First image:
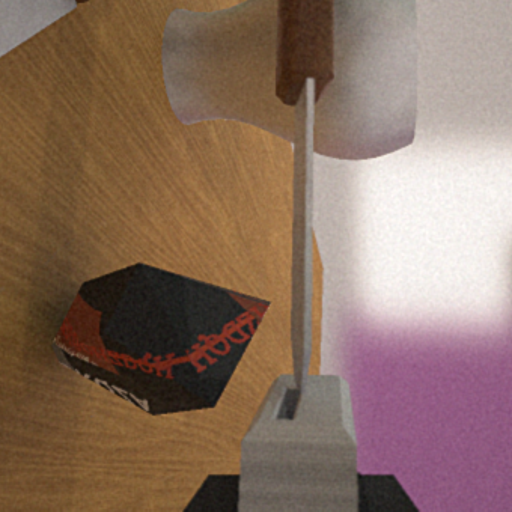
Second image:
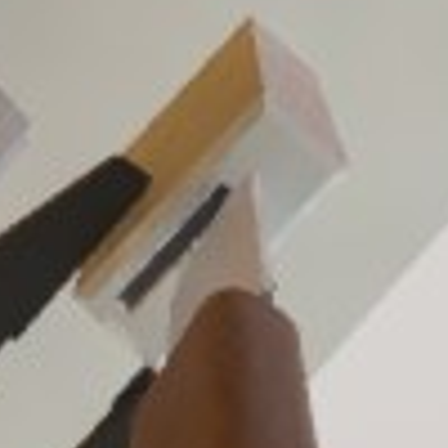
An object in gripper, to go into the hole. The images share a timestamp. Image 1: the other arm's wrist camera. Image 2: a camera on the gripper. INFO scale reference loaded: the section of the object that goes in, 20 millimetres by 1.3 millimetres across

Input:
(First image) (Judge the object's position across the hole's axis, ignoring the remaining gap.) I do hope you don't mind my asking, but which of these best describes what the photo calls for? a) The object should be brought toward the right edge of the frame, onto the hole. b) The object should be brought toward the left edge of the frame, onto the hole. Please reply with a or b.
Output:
b

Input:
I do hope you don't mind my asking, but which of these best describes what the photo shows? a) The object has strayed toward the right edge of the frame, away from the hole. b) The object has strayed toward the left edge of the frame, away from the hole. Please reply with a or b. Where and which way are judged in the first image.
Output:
a

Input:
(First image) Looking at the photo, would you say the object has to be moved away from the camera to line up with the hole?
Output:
No

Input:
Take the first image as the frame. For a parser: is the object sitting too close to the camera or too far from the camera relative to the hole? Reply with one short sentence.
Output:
It is too far from the camera.

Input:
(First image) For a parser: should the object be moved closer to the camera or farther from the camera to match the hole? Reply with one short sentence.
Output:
It should be moved closer to the camera.
